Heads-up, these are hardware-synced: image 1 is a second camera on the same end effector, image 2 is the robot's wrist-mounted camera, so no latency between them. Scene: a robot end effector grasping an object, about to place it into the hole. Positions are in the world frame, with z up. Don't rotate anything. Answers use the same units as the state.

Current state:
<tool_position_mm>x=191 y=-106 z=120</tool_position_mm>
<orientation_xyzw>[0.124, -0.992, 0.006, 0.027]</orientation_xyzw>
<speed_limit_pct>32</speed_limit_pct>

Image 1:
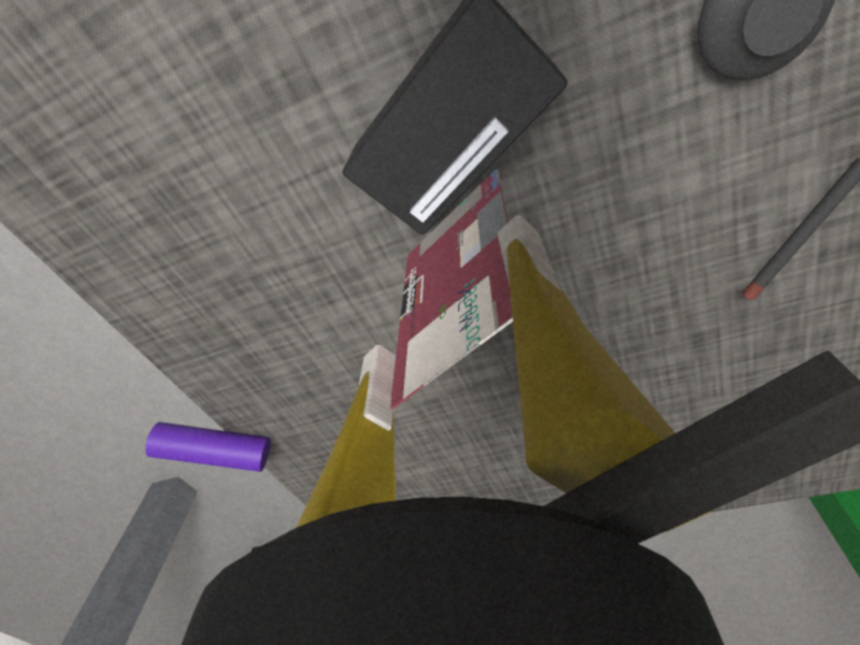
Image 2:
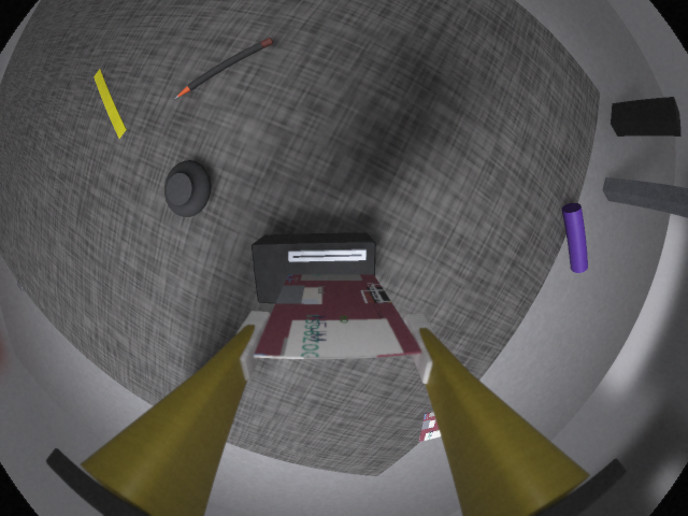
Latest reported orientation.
[0.124, -0.992, 0.006, 0.027]
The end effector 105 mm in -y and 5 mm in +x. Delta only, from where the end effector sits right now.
x=5 y=-105 z=0
